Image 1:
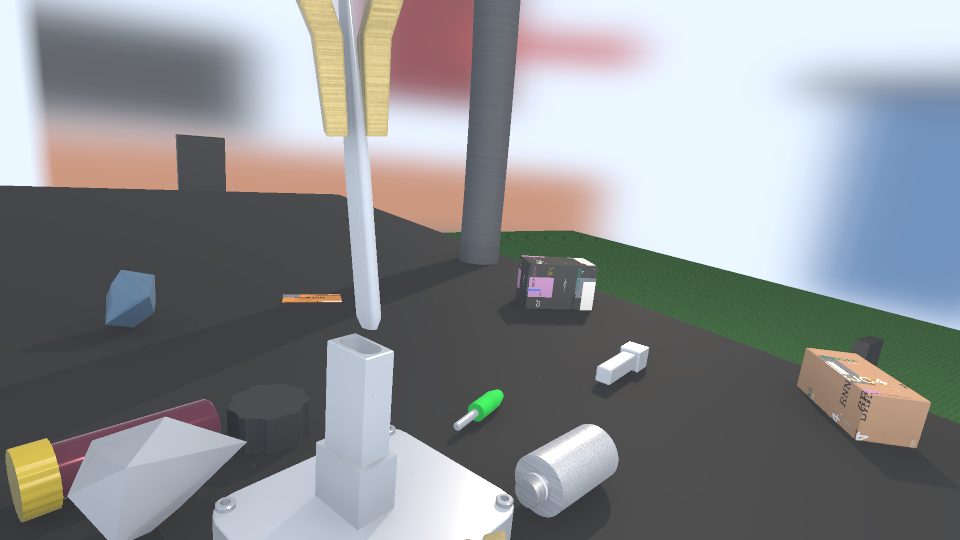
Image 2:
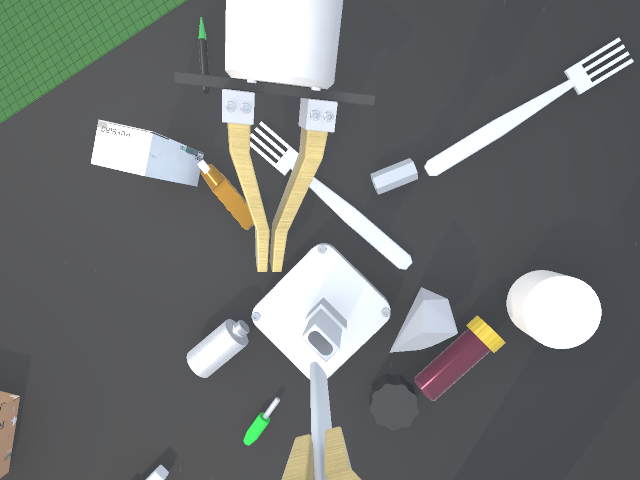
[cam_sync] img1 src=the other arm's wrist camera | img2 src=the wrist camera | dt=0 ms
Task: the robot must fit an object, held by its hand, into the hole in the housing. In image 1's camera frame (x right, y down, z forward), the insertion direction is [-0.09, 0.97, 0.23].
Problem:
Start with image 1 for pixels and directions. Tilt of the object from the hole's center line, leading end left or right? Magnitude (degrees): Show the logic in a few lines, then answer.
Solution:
Leading end at (369, 328)
50 mm back along its center line: (358, 176)
If it were straight, that would be at (375, 177)
The difference has a component of 18.1 px left
At about 3.22 px/mm, that's 18.1 / 3.22 = 5.6 mm
Its back end leans asin(5.6 / 50) = 6° that way, so its leading end points right
Answer: 6° right
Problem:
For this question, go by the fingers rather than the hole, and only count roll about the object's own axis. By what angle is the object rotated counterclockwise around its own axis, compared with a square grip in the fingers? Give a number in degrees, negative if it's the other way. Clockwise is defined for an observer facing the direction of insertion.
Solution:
23
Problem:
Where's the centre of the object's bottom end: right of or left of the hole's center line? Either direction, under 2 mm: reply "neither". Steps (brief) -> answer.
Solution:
Leading end at (369, 328), hole at (360, 345)
Gap along the axis ≈ 0.8 mm
Pushed straight in, it lands at (369, 330)
Its miss has a component of 8.3 px right
Scale that way ≈ 3.17 px/mm
Offset = 8.3 / 3.17 = 2.6 mm
Answer: right
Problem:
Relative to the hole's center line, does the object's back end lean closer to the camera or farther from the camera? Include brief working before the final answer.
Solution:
If it were straight, the object would be seen about 70° from end-on
It's seen about 78° from end-on
Its back end leans 78 - 70 = 8° farther from the camera, so its leading end points closer to the camera
Answer: farther
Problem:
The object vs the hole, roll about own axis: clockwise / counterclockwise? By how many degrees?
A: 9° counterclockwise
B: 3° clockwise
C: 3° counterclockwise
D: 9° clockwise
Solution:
D
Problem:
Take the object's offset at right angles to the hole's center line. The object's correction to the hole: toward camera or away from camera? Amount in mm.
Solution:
Toward camera, 12.8 mm.
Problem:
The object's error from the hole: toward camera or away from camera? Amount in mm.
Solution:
Away from camera, 12.8 mm.
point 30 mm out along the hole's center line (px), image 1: (364, 250)
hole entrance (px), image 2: (320, 343)
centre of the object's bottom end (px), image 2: (318, 367)
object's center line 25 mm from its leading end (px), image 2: (319, 394)
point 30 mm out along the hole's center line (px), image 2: (314, 364)
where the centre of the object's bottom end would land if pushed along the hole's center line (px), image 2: (318, 366)
